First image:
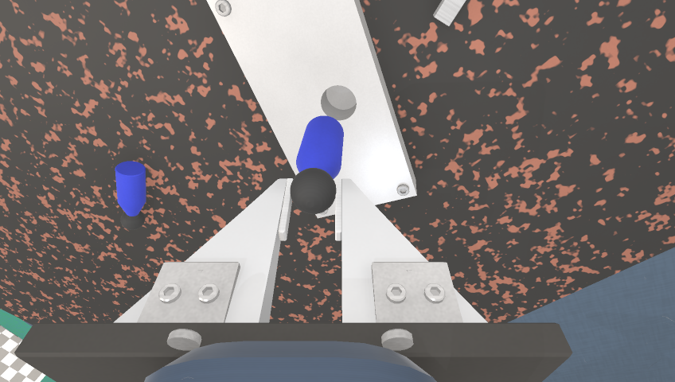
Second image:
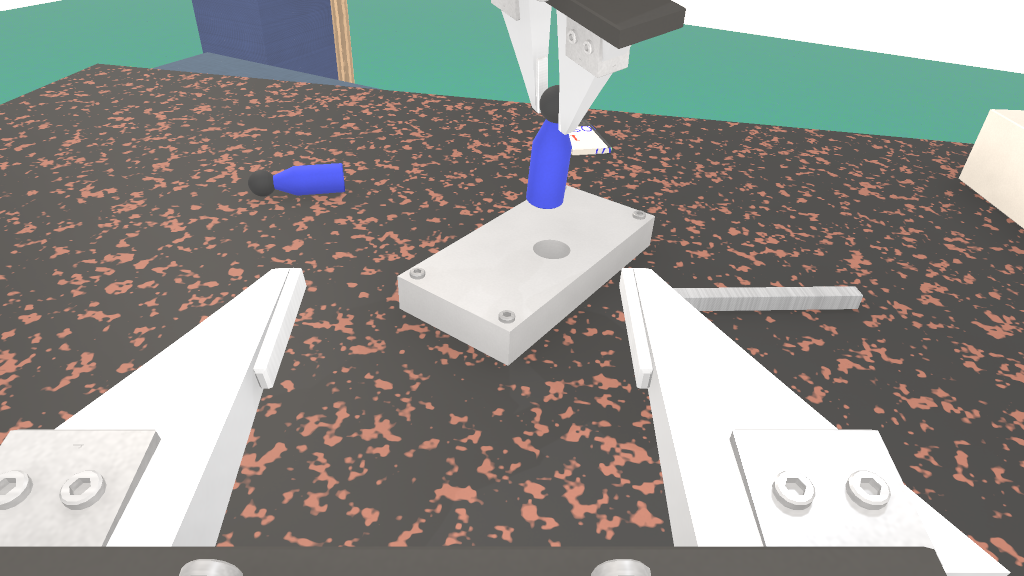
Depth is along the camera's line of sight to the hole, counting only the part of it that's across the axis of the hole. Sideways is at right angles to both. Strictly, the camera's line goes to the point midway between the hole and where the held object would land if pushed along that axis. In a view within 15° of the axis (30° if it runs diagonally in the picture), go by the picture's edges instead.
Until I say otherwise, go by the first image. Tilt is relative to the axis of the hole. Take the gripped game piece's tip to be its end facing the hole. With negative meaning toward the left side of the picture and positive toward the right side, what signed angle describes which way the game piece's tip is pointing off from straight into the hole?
-5°
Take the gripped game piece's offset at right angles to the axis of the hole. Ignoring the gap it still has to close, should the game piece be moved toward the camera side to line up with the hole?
Yes
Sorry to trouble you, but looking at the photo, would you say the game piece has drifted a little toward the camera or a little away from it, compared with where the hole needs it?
away
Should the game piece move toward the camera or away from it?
toward
